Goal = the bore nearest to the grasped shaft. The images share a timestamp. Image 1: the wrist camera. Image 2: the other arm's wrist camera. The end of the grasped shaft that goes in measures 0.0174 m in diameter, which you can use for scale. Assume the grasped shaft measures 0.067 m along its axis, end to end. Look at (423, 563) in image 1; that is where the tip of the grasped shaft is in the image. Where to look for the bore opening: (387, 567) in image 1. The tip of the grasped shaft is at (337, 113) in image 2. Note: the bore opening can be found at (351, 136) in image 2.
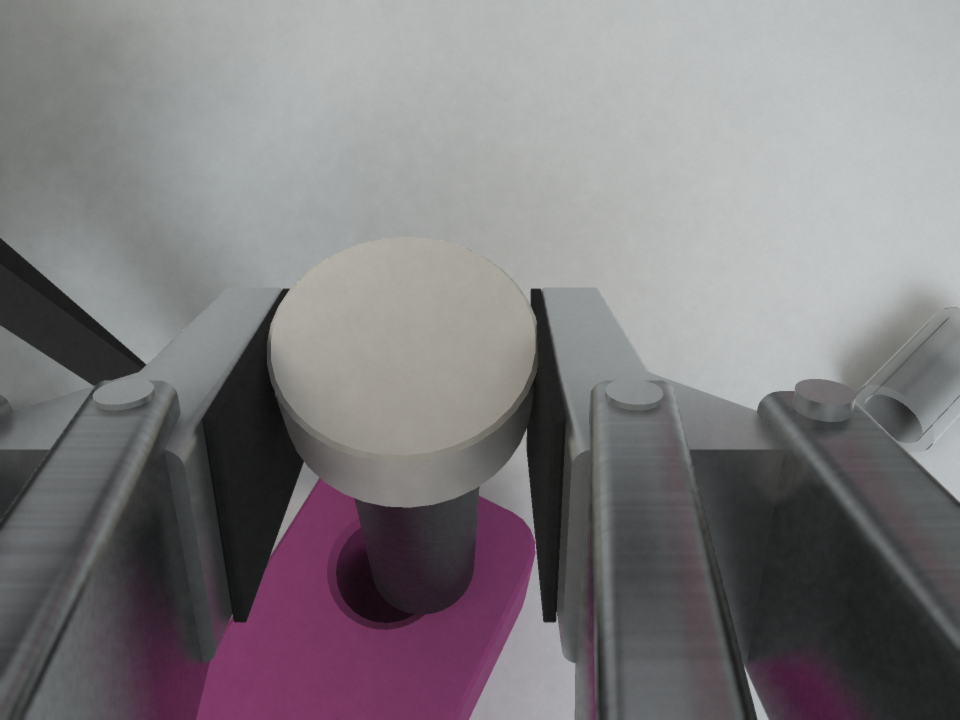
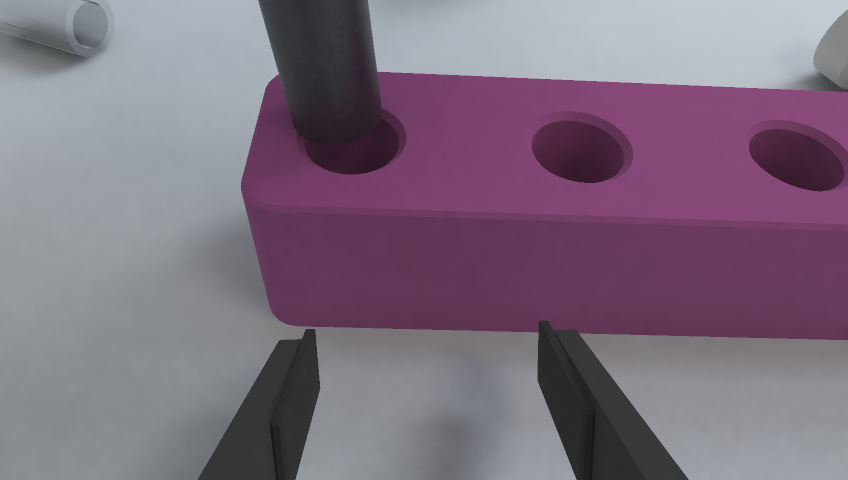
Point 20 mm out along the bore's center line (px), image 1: (374, 535)
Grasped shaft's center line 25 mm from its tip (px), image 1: (418, 503)
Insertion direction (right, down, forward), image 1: [0.00, 0.46, 0.89]
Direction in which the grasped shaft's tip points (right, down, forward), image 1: [-0.03, 0.55, 0.84]
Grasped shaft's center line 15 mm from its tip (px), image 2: (323, 45)
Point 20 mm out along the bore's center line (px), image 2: (347, 42)
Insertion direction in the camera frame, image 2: [-0.05, 0.64, 0.77]
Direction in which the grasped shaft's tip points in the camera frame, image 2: [0.05, 0.62, 0.78]
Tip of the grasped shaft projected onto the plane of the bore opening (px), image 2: (337, 117)
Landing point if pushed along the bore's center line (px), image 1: (423, 564)

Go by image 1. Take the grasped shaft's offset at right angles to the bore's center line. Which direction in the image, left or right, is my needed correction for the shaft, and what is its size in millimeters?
Left, 6.1 mm

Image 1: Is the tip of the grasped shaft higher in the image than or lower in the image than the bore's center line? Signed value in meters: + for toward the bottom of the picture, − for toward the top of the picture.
-0.0004

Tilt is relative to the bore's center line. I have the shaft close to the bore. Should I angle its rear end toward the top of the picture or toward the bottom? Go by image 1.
Bottom

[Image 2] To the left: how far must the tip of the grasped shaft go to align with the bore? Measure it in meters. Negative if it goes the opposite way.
-0.0025

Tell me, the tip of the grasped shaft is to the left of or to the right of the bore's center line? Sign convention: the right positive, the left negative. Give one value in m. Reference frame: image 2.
-0.0025
